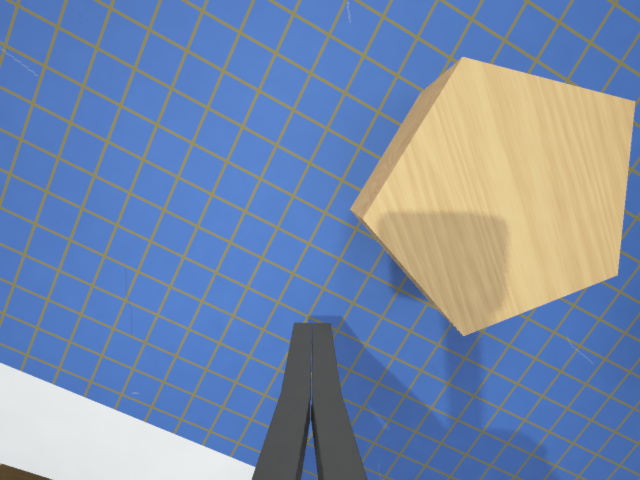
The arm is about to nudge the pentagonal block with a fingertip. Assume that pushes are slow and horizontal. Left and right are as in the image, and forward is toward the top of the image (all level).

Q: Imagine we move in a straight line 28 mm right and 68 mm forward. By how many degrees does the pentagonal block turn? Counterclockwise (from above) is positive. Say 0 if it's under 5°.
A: -32

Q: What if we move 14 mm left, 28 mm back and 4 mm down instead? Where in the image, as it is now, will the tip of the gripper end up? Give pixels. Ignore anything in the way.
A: (281, 390)

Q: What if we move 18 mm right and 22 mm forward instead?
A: (356, 283)

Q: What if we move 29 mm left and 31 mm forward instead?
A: (236, 261)

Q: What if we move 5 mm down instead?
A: (312, 330)
